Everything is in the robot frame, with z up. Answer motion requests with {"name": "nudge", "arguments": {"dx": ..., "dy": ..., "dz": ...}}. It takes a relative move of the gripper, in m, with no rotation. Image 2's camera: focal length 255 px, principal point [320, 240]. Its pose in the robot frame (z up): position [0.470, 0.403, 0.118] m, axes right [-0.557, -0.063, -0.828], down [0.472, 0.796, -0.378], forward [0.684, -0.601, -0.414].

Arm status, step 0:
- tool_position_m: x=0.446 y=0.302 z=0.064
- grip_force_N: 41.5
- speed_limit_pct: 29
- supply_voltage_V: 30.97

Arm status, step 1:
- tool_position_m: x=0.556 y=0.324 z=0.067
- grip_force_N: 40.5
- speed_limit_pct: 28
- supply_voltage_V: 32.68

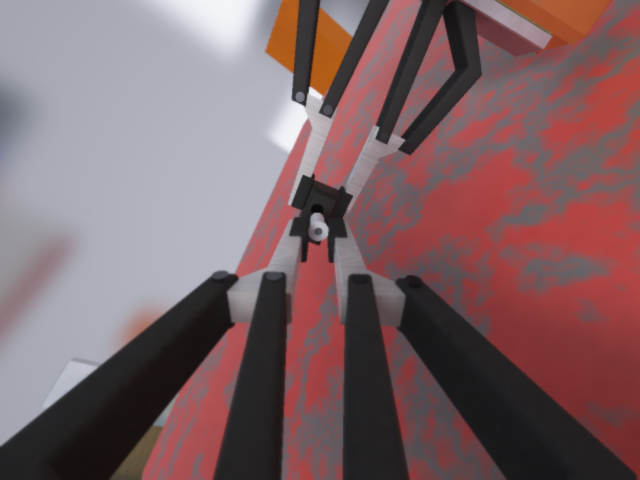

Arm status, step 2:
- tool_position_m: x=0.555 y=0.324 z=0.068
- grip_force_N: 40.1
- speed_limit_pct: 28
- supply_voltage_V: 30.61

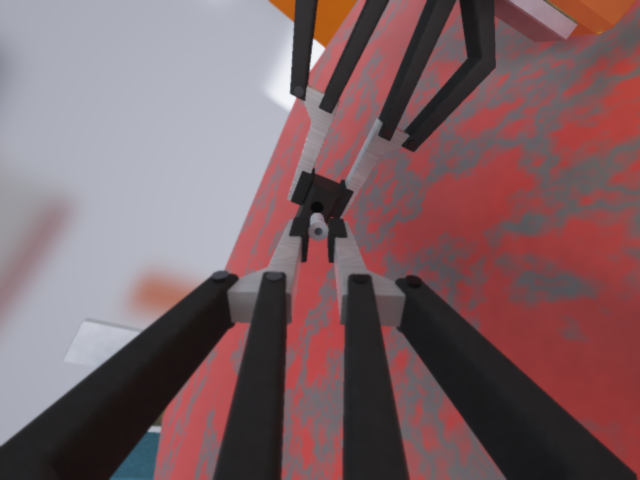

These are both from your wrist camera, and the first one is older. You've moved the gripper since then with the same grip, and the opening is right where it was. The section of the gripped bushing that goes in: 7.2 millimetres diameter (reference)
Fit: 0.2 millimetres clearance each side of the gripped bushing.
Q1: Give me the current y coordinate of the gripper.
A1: 0.324

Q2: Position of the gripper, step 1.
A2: x=0.556 y=0.324 z=0.067
